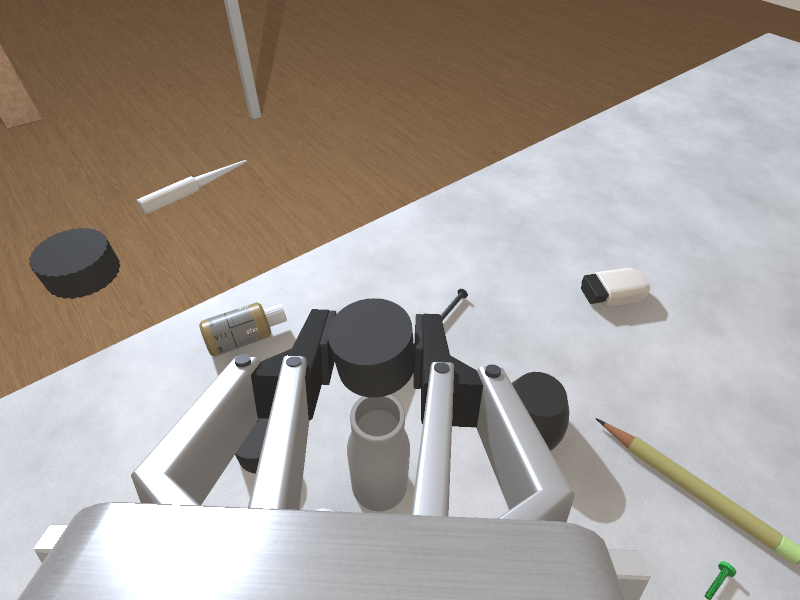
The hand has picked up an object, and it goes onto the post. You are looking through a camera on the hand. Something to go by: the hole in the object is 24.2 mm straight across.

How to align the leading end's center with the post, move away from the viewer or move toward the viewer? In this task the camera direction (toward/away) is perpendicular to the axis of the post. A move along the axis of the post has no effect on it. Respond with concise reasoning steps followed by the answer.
Leading end at [376, 363], post at [377, 415]
Gap along the axis ≈ 41.6 mm
Pushed straight on, it lands at [378, 420]
Its miss has a component of 4.7 px toward the viewer
Scale that way ≈ 2.15 px/mm
Offset = 4.7 / 2.15 = 2.2 mm
Answer: Away
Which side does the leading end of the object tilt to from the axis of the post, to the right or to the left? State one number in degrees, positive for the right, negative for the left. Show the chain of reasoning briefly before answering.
Leading end at [376, 363]
10 mm back along its center line: [373, 347]
If it were straight, that would be at [376, 347]
The difference has a component of 2.8 px to the left
At about 2.93 px/mm, that's 2.8 / 2.93 = 1.0 mm
Its top leans asin(1.0 / 10) = 6° that way, so its leading end points to the right
Answer: 6
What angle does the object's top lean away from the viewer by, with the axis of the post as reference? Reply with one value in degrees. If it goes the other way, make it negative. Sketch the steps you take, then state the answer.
If it were straight, the object would be seen about 34° from end-on
It's seen about 35° from end-on
Its top leans 35 - 34 = 1° away from the viewer, so its leading end points toward the viewer
Answer: 1
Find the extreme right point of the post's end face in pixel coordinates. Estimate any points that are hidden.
[404, 414]
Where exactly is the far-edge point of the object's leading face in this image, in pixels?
[375, 333]
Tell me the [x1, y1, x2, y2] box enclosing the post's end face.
[351, 392, 403, 439]
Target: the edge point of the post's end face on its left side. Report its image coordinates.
[351, 416]
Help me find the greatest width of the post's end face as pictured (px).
53 px
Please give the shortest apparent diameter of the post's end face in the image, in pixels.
47 px
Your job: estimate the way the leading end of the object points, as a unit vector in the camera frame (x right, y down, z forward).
[0.07, 0.66, 0.75]
